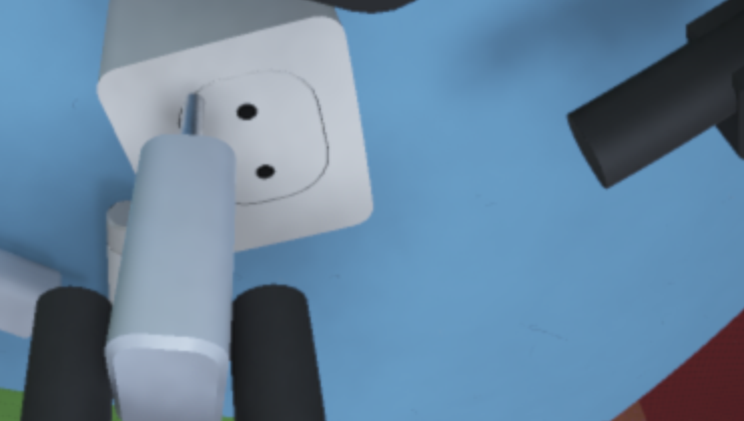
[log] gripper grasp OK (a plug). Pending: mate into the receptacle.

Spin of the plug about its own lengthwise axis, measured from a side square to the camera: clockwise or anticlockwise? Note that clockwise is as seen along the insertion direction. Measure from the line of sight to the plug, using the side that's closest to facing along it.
anticlockwise
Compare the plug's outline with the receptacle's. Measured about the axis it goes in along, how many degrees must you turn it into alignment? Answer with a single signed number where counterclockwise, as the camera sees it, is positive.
+17.2 degrees
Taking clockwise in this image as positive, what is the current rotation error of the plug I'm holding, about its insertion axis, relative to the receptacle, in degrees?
+17.2°
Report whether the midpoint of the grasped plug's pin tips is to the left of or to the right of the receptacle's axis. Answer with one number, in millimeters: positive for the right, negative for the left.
-13.5
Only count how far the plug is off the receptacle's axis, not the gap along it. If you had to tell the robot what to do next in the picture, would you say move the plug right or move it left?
I'd say move it right.
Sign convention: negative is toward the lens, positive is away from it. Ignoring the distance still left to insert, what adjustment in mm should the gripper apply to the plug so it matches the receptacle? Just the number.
10.6
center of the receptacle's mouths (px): [256, 143]
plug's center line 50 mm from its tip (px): [172, 342]
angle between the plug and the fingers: 5.6 degrees
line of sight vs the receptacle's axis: 41.7 degrees
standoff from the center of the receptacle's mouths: 7.6 mm
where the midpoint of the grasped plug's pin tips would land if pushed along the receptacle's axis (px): [192, 113]
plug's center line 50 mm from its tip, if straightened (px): [203, 341]
